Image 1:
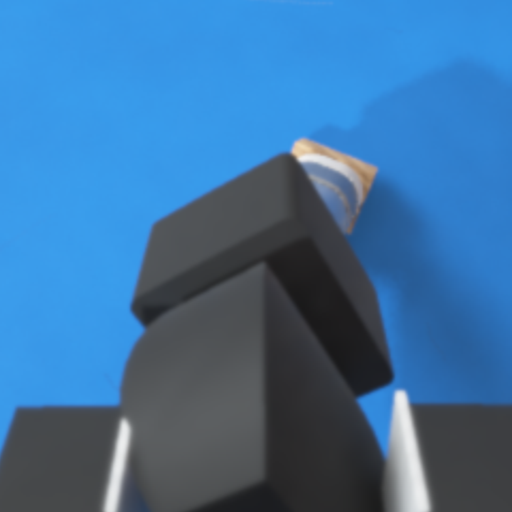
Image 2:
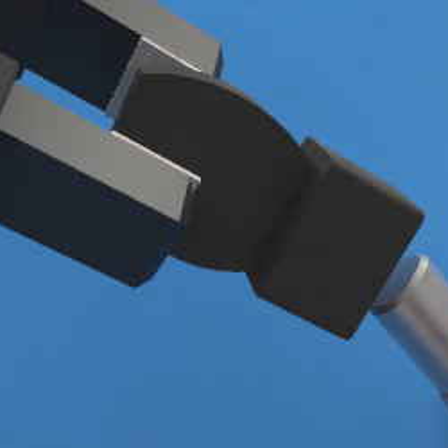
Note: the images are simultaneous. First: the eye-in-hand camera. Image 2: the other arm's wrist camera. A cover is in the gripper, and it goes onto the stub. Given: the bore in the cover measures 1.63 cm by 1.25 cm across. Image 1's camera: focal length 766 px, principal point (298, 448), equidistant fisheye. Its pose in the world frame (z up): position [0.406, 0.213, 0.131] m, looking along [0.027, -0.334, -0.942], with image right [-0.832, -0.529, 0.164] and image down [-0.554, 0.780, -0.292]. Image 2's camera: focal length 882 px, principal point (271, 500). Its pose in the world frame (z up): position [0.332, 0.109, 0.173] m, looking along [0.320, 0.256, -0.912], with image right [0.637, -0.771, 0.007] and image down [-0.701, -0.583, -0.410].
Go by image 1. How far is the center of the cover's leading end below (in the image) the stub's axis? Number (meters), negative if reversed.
+0.0019
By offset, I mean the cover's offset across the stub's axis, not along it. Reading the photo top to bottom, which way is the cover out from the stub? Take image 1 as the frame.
Toward the bottom
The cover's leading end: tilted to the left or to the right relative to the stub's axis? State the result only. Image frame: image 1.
Left
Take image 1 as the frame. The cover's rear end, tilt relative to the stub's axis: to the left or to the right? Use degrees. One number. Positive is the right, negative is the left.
+10
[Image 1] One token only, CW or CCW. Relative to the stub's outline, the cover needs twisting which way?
CCW
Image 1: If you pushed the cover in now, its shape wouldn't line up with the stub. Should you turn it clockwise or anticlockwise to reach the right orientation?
Turn it anticlockwise.
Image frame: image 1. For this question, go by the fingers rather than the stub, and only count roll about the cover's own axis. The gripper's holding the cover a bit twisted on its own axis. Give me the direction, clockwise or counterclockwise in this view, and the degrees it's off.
Counterclockwise, 30°
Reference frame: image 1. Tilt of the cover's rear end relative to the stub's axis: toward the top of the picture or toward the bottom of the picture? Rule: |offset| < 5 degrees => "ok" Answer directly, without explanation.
Down
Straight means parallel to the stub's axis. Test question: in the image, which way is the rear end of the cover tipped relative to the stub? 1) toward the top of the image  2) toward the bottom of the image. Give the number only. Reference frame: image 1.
2
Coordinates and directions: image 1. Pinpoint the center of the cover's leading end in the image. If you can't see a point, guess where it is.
(266, 260)
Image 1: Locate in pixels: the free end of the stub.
(278, 239)
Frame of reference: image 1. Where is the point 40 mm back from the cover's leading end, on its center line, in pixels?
(267, 473)
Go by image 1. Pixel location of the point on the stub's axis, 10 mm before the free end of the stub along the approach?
(265, 255)
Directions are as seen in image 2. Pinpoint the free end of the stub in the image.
(395, 280)
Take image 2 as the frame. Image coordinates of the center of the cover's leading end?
(371, 262)
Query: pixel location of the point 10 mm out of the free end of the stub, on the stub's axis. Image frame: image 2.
(362, 241)
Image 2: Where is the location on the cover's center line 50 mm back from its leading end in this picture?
(120, 125)
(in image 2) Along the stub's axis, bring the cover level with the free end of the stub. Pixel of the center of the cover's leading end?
(387, 282)
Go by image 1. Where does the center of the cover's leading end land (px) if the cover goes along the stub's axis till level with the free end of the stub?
(273, 252)
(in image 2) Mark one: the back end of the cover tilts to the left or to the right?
left
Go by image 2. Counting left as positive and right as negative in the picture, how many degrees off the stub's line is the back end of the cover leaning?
19°
